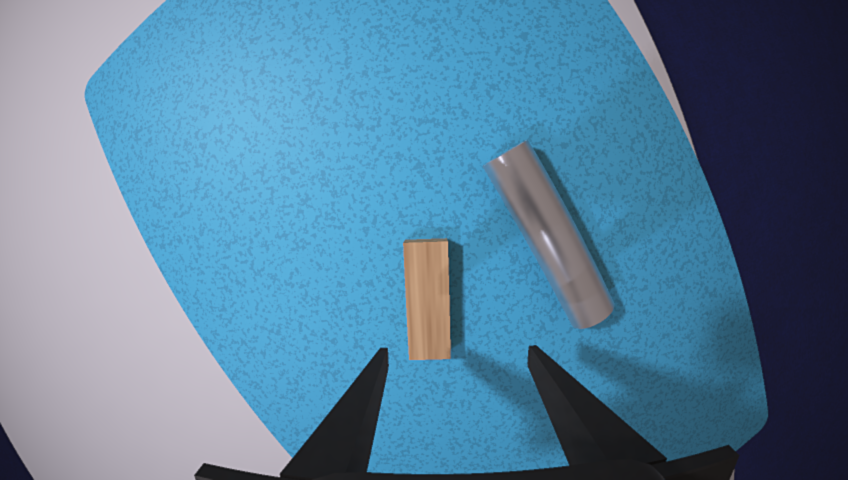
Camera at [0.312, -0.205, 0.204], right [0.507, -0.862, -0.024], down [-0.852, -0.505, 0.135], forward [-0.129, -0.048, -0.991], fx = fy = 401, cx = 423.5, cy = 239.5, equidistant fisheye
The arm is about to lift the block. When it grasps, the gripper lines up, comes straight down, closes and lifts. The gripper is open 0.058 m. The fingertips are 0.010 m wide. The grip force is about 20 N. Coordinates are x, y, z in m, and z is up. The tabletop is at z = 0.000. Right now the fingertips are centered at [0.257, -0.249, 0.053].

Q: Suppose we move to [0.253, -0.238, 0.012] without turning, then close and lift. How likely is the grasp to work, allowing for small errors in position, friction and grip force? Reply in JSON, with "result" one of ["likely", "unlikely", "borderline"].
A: {"result": "borderline"}
